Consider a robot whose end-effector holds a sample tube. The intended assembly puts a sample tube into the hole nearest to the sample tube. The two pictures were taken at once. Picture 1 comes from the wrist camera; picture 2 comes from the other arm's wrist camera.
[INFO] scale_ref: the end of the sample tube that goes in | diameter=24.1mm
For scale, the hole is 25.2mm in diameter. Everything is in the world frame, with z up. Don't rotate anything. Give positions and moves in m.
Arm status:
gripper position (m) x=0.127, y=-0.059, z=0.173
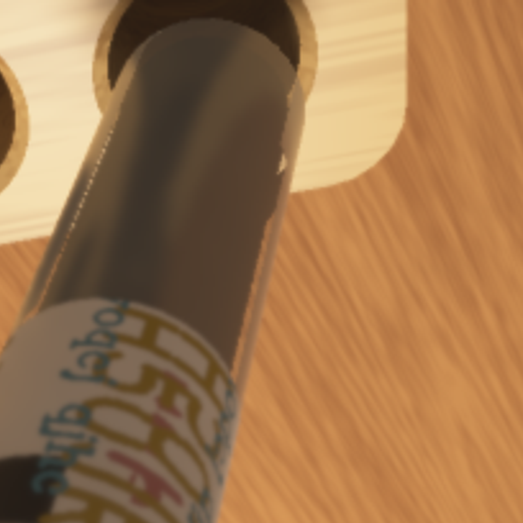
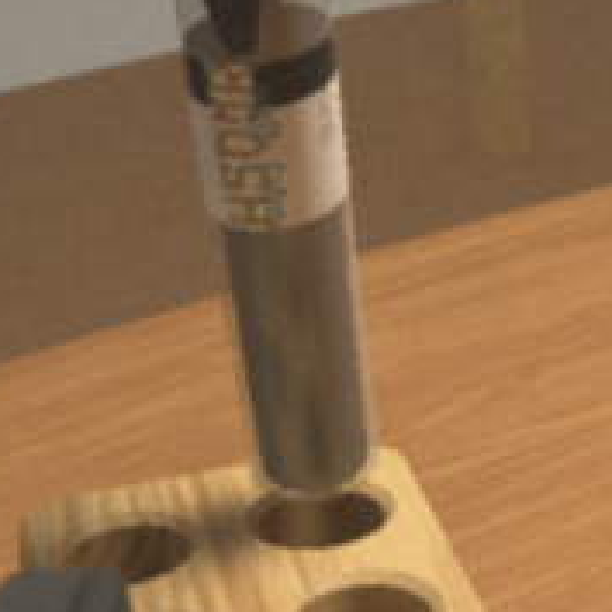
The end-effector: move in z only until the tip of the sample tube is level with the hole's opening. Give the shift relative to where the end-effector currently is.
x=0.000, y=0.000, z=-0.010
